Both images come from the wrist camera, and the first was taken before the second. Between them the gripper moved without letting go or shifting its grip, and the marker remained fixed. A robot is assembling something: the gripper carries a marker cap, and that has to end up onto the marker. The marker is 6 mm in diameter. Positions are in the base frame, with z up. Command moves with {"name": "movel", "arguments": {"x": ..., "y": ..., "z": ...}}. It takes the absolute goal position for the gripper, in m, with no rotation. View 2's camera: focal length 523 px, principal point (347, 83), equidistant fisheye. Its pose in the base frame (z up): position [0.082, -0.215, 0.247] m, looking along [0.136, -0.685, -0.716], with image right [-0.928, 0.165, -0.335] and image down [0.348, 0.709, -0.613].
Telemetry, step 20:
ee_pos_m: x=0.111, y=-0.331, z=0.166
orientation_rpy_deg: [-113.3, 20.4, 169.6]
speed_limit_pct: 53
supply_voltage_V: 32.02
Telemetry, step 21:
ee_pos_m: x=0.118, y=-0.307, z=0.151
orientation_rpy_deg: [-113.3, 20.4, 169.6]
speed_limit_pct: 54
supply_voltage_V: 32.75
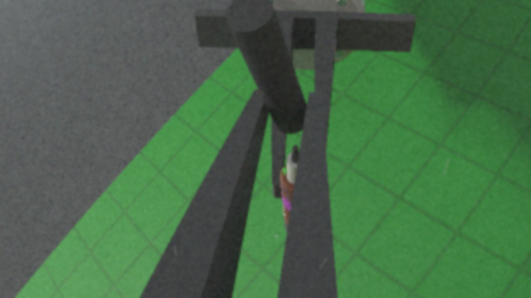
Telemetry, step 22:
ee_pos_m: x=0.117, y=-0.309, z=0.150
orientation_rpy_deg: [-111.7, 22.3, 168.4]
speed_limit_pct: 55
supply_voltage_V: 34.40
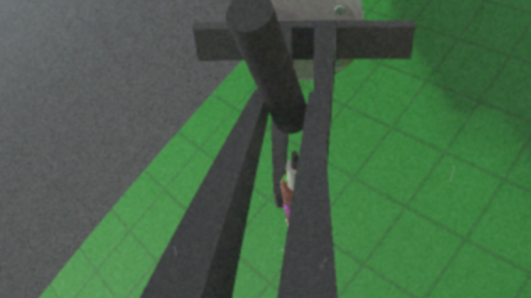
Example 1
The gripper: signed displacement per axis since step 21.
x=-0.001, y=-0.002, z=-0.001
